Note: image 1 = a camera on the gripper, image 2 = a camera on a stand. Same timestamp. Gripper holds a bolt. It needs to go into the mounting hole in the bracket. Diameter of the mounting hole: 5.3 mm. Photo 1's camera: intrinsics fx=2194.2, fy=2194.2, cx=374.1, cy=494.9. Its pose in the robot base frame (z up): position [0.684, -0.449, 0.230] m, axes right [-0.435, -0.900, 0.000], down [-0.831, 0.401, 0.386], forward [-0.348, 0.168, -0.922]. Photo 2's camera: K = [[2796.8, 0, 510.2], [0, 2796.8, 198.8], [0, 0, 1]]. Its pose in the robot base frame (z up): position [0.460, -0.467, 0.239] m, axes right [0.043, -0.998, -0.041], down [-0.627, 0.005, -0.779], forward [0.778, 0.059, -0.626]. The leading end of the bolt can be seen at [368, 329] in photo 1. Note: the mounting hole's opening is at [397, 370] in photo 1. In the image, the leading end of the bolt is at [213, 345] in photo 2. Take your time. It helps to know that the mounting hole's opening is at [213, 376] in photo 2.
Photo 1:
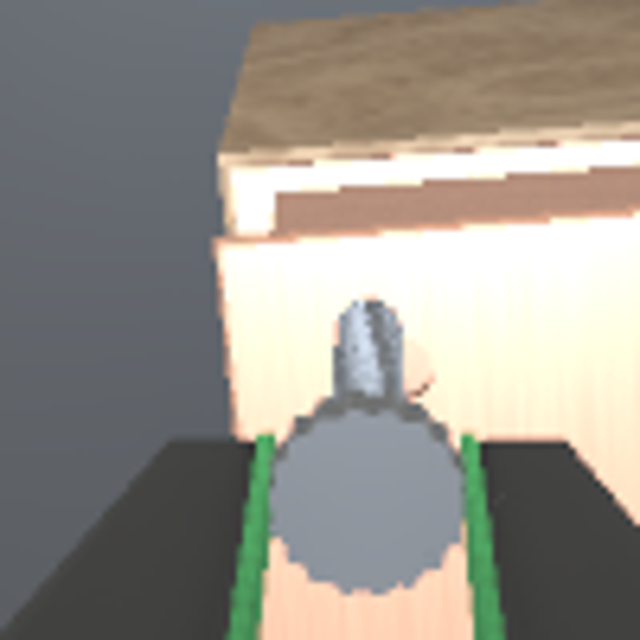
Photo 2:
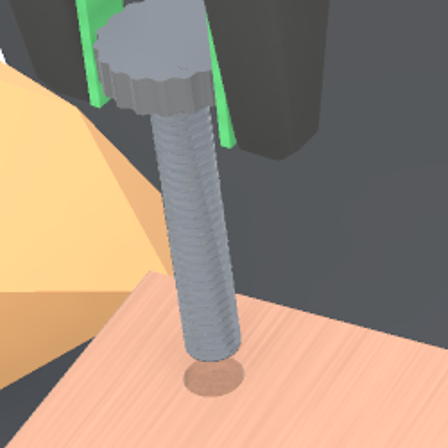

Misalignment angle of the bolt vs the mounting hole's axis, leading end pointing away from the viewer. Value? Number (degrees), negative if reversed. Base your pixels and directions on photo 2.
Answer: 0

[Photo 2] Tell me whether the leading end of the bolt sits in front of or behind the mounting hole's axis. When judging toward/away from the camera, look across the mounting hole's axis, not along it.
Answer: Behind

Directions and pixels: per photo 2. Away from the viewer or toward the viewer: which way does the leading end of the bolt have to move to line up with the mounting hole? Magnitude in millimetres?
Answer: Toward, 3.8 mm
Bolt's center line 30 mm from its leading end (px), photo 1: [367, 486]
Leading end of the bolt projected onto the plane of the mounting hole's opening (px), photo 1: [368, 328]
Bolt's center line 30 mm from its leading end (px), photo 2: [173, 64]
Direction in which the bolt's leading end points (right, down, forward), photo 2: [0.04, 0.78, 0.63]
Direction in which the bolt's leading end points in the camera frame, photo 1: [0.00, -0.39, 0.92]
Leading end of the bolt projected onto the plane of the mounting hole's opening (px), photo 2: [213, 346]
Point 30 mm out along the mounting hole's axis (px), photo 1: [402, 534]
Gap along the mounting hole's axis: 0.2 mm
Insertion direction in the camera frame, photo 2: [0.04, 0.78, 0.63]
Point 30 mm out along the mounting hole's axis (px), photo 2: [173, 94]
